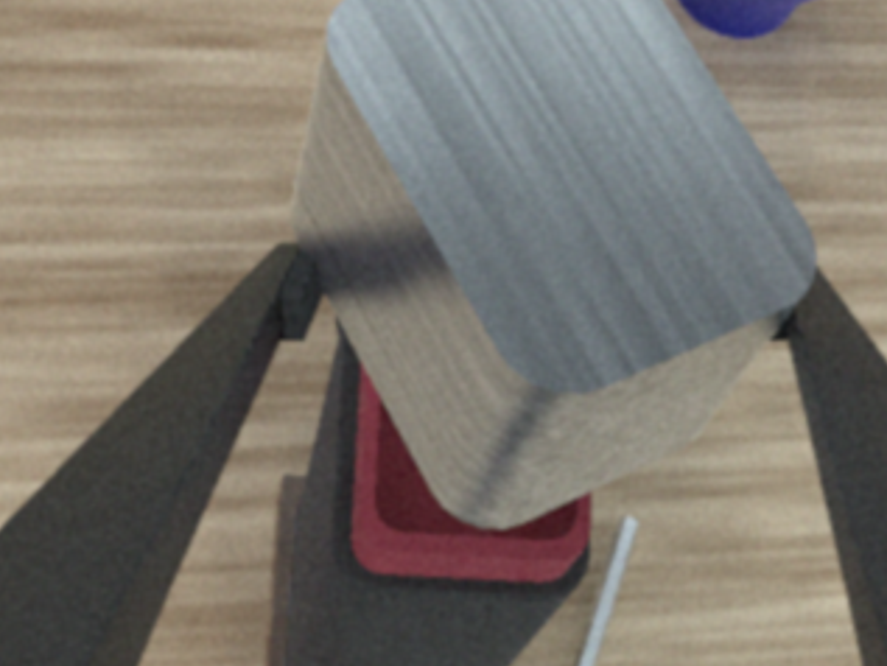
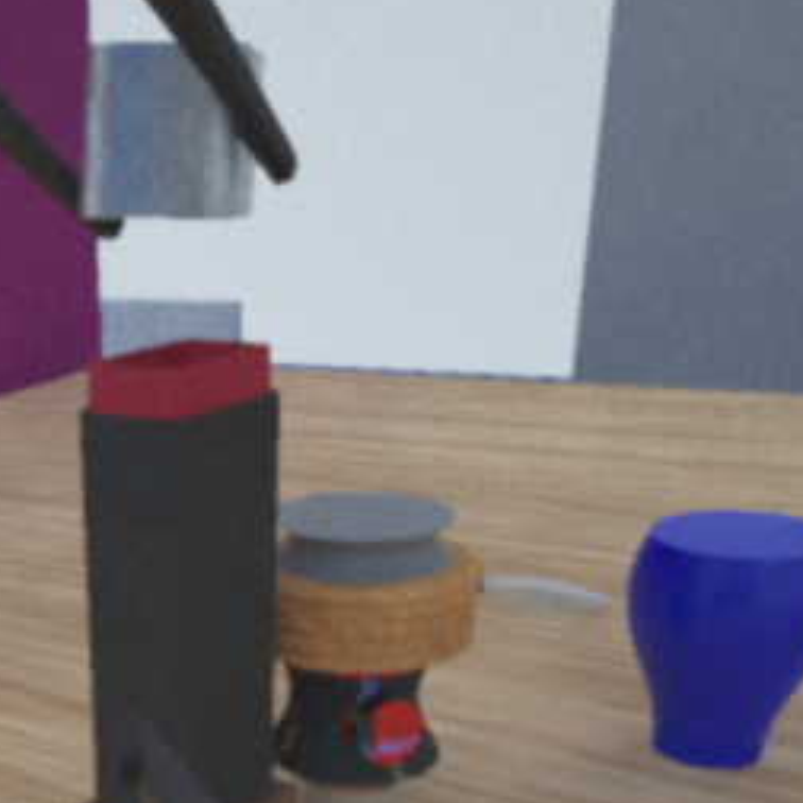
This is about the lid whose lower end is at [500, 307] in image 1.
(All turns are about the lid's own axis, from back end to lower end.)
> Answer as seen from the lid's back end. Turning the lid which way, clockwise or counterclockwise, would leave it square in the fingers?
clockwise
